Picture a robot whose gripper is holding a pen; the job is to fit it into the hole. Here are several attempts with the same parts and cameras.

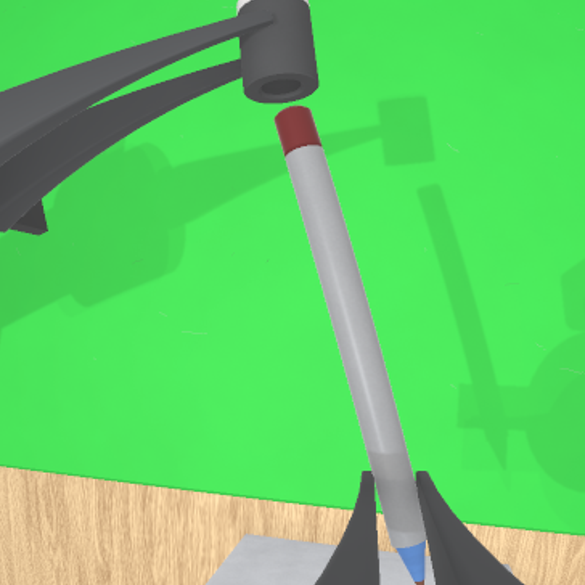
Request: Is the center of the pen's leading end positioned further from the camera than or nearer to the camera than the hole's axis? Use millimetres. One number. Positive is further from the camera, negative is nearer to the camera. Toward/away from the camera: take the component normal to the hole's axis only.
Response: -8.6

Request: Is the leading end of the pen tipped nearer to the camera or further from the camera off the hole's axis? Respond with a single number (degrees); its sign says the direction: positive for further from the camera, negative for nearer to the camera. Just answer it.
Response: 5

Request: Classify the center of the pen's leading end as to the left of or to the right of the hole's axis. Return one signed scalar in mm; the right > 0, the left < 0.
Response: 2.0

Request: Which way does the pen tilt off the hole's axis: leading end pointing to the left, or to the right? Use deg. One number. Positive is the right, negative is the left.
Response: -9

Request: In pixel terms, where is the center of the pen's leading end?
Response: (291, 113)

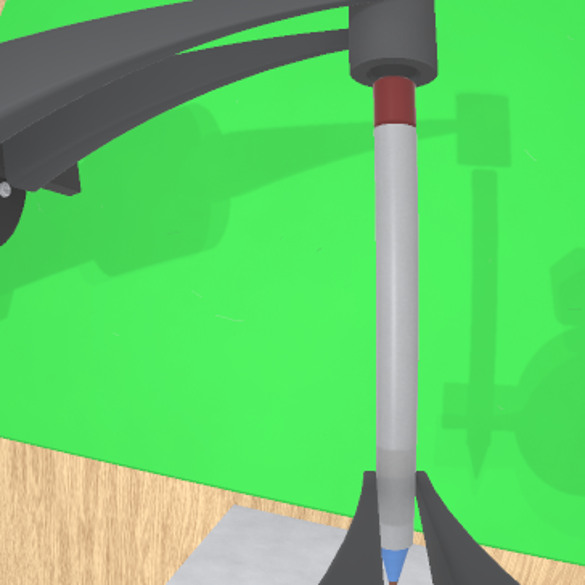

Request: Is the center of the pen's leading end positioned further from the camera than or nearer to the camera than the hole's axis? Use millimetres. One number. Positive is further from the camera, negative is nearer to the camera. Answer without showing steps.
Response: 0.0

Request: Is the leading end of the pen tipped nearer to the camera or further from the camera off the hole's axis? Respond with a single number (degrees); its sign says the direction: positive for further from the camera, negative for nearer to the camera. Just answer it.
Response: 0

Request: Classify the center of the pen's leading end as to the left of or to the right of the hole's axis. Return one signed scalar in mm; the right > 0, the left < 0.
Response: 0.0

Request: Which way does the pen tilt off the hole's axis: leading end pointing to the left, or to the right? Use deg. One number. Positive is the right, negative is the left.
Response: 0

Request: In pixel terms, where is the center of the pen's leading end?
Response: (393, 81)

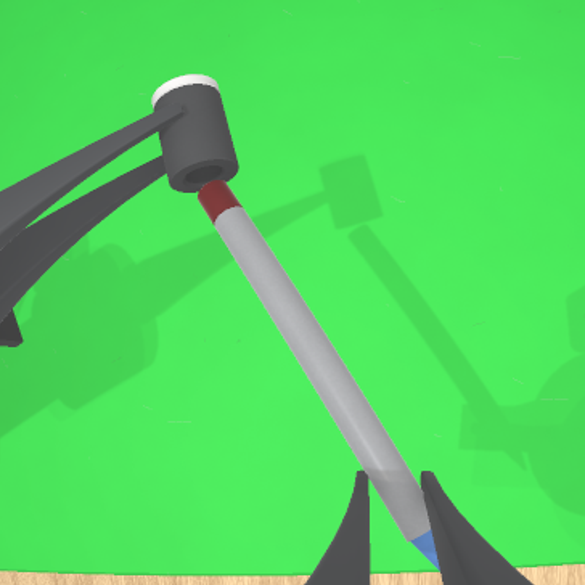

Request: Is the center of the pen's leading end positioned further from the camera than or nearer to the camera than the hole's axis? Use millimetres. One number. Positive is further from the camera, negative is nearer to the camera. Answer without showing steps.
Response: 5.3

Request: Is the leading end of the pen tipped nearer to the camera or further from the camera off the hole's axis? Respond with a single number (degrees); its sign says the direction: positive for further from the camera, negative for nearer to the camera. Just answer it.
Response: 14

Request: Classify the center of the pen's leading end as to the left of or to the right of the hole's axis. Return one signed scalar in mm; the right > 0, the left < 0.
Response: 1.0

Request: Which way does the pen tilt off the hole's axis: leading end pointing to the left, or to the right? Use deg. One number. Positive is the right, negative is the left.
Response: -14

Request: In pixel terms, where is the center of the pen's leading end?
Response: (211, 189)
